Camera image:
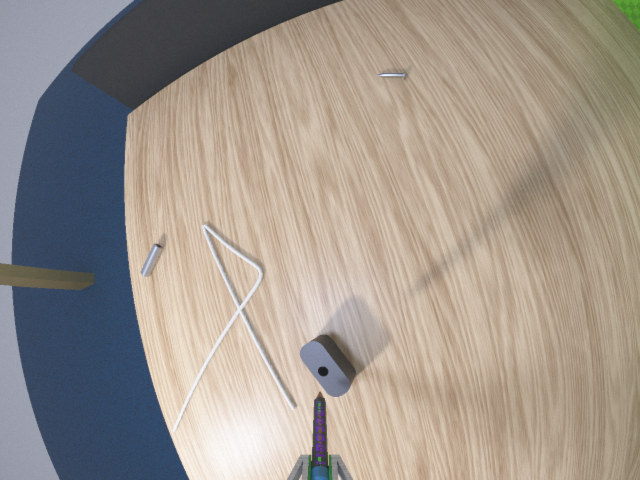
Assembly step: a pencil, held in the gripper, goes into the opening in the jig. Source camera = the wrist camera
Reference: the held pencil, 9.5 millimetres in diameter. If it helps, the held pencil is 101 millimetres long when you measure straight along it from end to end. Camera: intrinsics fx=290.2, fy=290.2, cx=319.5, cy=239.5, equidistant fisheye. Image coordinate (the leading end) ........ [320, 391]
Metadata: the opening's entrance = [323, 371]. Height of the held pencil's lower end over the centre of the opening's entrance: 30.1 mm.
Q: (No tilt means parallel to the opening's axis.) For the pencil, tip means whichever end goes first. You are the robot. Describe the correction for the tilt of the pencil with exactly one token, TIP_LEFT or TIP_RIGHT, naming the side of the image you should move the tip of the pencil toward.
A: TIP_RIGHT
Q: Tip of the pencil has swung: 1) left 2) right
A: 1
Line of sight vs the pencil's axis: 30°
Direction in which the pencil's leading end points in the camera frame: [0.00, 0.00, 1.00]
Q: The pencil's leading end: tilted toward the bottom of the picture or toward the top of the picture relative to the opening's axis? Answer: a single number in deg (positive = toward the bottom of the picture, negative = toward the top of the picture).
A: -9
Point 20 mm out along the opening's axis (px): [317, 378]
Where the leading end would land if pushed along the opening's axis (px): [328, 380]
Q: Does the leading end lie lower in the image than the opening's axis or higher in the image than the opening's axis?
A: Lower
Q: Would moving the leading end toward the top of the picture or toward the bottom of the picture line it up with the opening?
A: Up
